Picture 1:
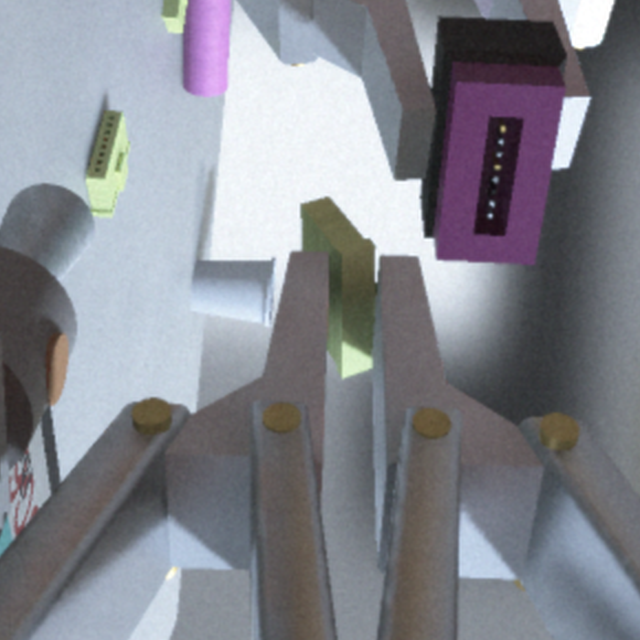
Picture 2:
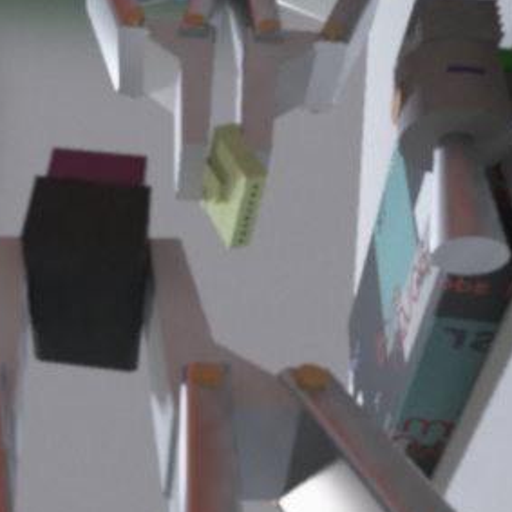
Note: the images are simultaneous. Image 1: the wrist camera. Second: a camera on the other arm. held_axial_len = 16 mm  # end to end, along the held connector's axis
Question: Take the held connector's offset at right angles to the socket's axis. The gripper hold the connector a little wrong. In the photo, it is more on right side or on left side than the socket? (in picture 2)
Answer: Right side
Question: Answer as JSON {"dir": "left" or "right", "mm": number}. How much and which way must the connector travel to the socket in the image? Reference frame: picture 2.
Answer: {"dir": "left", "mm": 30.3}
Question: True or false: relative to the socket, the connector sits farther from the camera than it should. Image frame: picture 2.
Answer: True
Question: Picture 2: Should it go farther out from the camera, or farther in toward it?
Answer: Farther in toward the camera, 9.3 mm.
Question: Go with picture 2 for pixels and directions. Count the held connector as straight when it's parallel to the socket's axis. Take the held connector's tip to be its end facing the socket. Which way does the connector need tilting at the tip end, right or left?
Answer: Left
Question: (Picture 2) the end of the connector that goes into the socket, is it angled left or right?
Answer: right
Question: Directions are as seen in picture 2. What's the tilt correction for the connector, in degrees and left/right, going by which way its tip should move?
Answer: 26.5° left
